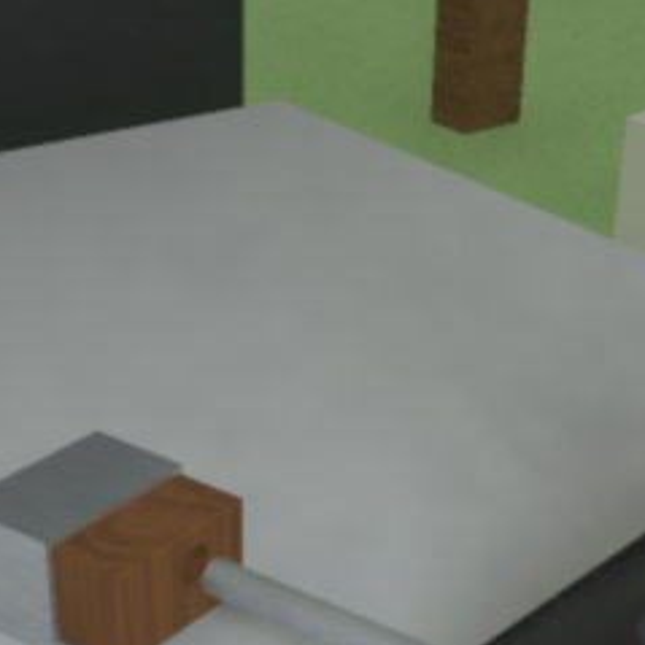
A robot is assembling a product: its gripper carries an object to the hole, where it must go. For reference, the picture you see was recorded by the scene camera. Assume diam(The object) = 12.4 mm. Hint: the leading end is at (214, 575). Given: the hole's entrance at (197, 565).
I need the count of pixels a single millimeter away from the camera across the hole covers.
1.8
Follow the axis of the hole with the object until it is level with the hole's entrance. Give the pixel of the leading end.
(190, 565)
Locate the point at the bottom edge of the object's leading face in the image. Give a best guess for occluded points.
(206, 593)
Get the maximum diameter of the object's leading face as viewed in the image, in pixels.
40 px
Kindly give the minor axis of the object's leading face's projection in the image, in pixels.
21 px
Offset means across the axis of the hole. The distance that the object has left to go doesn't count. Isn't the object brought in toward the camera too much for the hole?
Yes
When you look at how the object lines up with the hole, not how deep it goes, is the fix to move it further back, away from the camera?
Yes
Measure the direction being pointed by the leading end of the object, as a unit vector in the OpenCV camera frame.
[-0.85, -0.32, 0.41]
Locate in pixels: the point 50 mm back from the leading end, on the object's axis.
(345, 631)
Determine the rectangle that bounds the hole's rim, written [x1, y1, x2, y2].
[184, 546, 210, 584]
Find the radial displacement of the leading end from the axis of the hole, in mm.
4 mm
